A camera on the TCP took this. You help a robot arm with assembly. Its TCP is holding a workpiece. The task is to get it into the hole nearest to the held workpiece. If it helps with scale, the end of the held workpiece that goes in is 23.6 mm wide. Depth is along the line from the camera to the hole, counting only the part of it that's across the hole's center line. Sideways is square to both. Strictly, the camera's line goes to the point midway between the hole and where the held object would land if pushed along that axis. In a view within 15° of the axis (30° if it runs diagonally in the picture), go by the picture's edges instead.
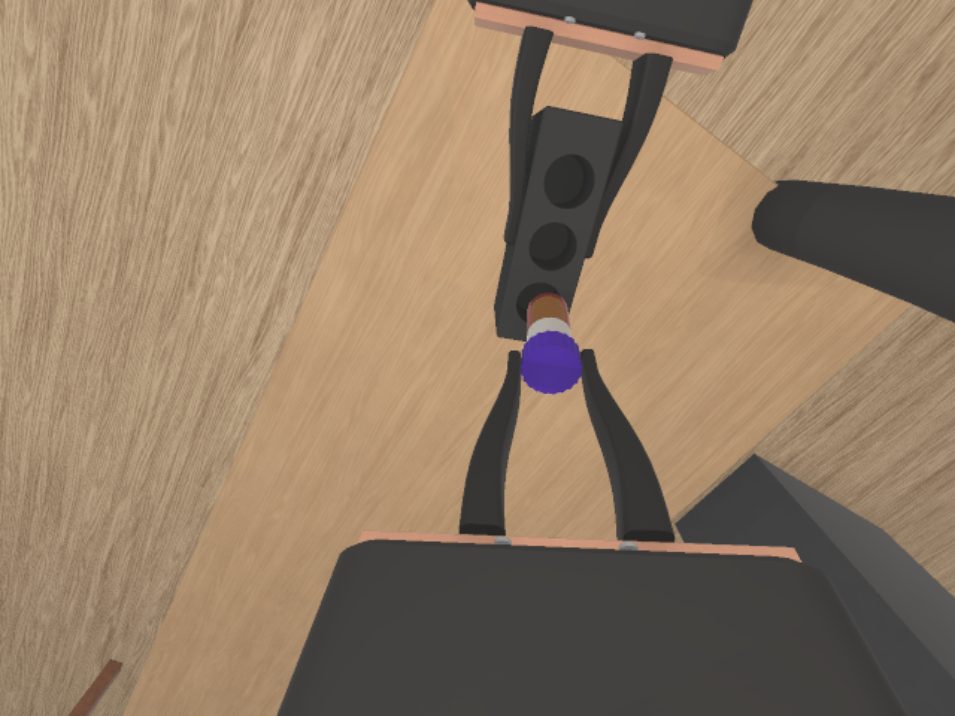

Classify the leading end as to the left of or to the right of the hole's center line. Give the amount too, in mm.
right, 3.5 mm
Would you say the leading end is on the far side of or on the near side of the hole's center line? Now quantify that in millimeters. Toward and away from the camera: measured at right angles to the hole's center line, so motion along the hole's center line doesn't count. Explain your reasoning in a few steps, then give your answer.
Leading end at [547, 309], hole at [538, 304]
Gap along the axis ≈ 2.1 mm
Pushed straight in, it lands at [546, 308]
Its miss has a component of 7.2 px to the far side
Scale that way ≈ 1.56 px/mm
Offset = 7.2 / 1.56 = 4.6 mm
Answer: far side, 4.6 mm
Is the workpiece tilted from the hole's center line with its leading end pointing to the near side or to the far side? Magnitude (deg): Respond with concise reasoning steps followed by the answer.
If it were straight, the workpiece would be seen about 21° from end-on
It's seen about 28° from end-on
Its tail end leans 28 - 21 = 7° to the far side, so its leading end points to the near side
Answer: near side, 7°
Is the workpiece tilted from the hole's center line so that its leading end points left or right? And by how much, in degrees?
right, 9°
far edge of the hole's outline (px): [546, 323]
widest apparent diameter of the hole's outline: 46 px
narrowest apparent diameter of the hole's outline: 42 px
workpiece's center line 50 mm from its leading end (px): [550, 357]
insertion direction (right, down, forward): [0.00, -0.44, 0.90]
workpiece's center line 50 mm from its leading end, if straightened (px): [562, 343]
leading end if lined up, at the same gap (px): [539, 305]
